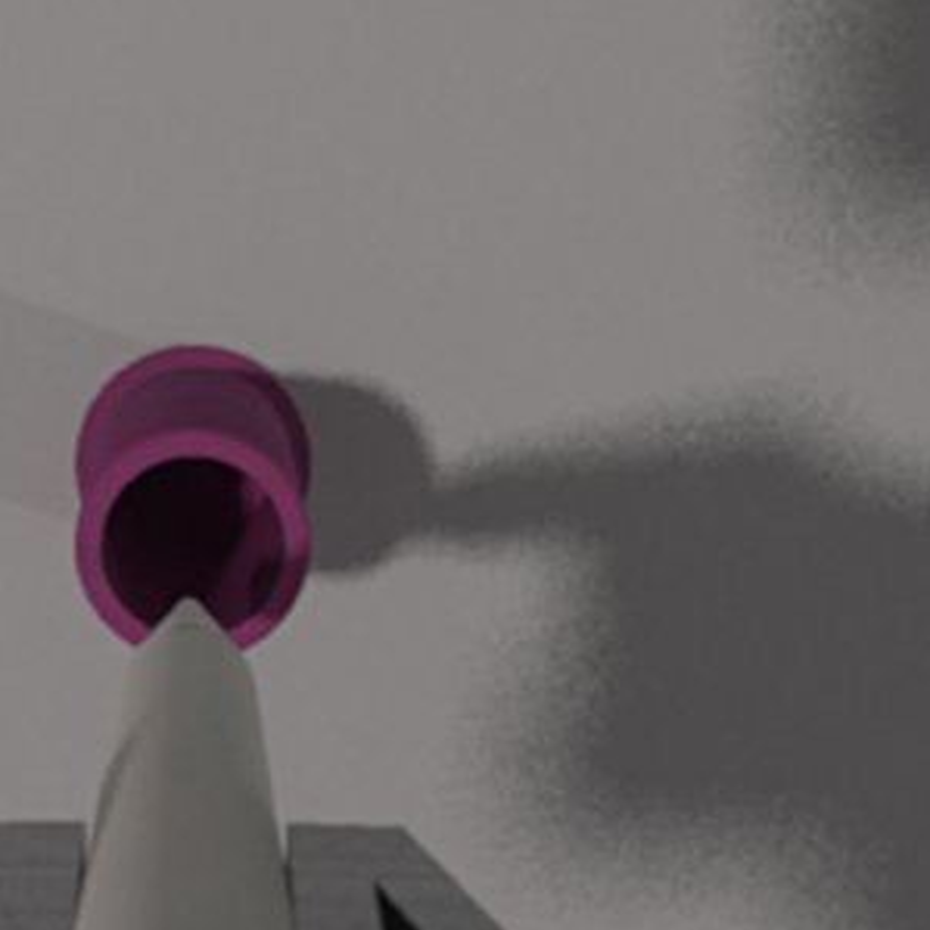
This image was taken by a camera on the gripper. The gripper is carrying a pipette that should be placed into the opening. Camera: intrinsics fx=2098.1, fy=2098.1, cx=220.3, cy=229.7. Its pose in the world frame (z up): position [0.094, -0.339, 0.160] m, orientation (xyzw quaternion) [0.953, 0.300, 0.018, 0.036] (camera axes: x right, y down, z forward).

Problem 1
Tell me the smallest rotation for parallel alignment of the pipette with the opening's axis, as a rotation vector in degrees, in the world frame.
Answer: [5, 3, 0]

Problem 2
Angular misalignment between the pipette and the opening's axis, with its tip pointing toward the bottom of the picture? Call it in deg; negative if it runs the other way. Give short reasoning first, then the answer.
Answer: Tip at (189, 609)
50 mm back along its center line: (187, 744)
If it were straight, that would be at (187, 833)
The difference has a component of 88.2 px toward the top of the picture
At about 16.96 px/mm, that's 88.2 / 16.96 = 5.2 mm
Its back end leans asin(5.2 / 50) = 6° that way, so its tip points toward the bottom of the picture
Final answer: 6

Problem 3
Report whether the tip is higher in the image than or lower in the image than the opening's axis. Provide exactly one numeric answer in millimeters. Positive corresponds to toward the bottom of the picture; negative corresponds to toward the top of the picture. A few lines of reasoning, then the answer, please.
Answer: Tip at (189, 609), opening at (192, 547)
Gap along the axis ≈ 3.0 mm
Pushed straight in, it lands at (189, 600)
Its miss has a component of 52.7 px toward the bottom of the picture
Scale that way ≈ 11.9 px/mm
Offset = 52.7 / 11.9 = 4.4 mm
Final answer: 4.4

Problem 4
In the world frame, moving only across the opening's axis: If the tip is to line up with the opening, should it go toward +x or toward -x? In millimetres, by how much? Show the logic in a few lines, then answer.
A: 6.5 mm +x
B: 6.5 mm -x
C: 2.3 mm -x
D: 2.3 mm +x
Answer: Move to the right ≈ 0.3 mm, along [0.82, 0.57, 0.00]
Move toward the bottom of the picture ≈ -4.4 mm, along [0.57, -0.82, 0.00]
x: 0.3 × 0.82 + -4.4 × 0.57 = -2.3 mm
Final answer: C

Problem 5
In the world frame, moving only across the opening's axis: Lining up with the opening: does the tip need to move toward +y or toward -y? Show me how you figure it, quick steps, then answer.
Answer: Move to the right ≈ 0.3 mm, along [0.82, 0.57, 0.00]
Move toward the bottom of the picture ≈ -4.4 mm, along [0.57, -0.82, 0.00]
y: 0.3 × 0.57 + -4.4 × -0.82 = 3.8 mm
Final answer: +y

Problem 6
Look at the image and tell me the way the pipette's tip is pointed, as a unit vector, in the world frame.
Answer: [0.06, -0.09, -0.99]

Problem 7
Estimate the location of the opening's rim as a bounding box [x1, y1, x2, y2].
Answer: [100, 456, 285, 637]

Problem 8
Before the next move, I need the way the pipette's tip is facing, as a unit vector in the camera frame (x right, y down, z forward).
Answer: [-0.01, 0.03, 1.00]

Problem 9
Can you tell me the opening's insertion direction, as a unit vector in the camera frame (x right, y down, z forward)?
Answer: [-0.01, -0.08, 1.00]

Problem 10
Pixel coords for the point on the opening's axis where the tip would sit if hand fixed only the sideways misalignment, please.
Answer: (192, 555)
